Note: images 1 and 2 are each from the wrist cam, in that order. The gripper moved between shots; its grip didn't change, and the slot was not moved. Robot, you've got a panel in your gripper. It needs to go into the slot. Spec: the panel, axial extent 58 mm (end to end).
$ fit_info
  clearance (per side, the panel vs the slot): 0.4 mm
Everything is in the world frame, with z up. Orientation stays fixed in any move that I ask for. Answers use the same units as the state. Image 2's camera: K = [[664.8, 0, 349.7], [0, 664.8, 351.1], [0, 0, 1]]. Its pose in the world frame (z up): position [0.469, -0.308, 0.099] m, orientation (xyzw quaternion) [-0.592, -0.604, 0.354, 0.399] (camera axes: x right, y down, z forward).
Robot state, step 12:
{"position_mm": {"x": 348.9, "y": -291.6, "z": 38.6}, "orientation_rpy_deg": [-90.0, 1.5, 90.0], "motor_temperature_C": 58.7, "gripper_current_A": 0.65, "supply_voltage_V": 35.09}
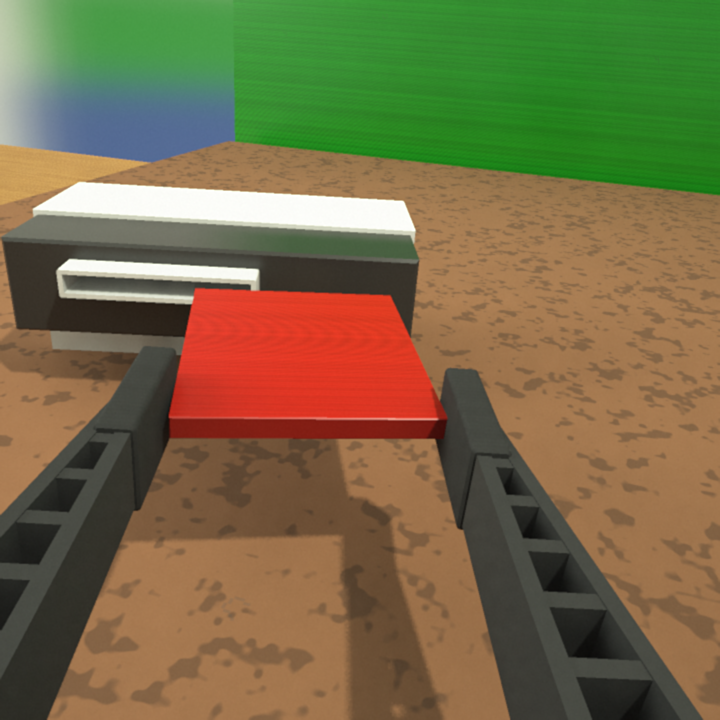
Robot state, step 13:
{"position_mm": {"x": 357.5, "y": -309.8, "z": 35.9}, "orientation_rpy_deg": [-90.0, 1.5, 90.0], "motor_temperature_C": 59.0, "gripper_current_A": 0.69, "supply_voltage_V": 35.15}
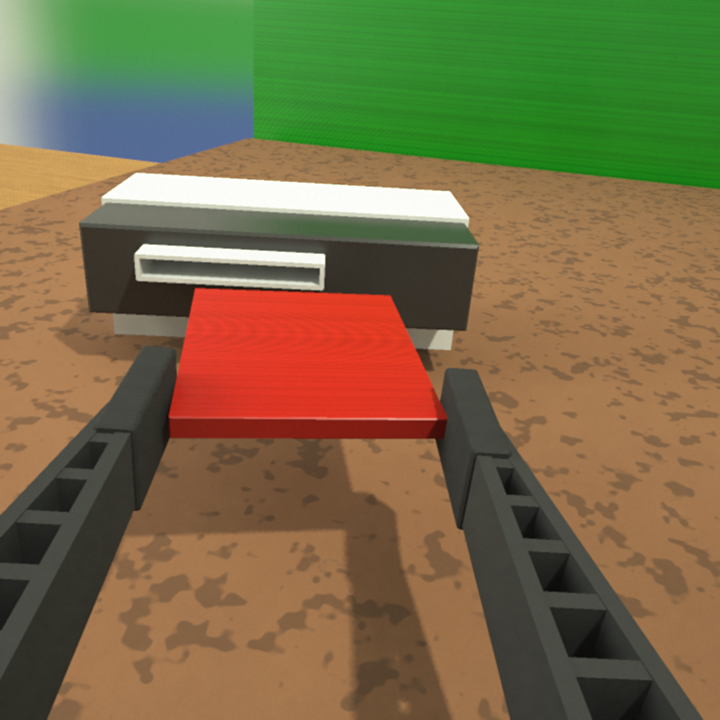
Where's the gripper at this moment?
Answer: {"x": 357.5, "y": -309.8, "z": 35.9}
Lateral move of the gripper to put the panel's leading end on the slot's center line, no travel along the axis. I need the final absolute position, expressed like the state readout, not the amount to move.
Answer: {"x": 357.5, "y": -328.8, "z": 35.6}
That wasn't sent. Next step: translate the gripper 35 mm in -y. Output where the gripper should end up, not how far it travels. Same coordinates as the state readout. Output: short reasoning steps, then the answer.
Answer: Now at {"x": 357.5, "y": -309.8, "z": 35.9}
Move by {"x": 0.0, "y": -35.0, "z": 0.0}
x: 357.5 + 0.0 = 357.5
y: -309.8 - 35.0 = -344.8
z: 35.9 + 0.0 = 35.9
=> {"x": 357.5, "y": -344.8, "z": 35.9}
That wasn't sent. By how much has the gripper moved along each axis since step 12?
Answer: {"x": 8.6, "y": -18.2, "z": -2.7}
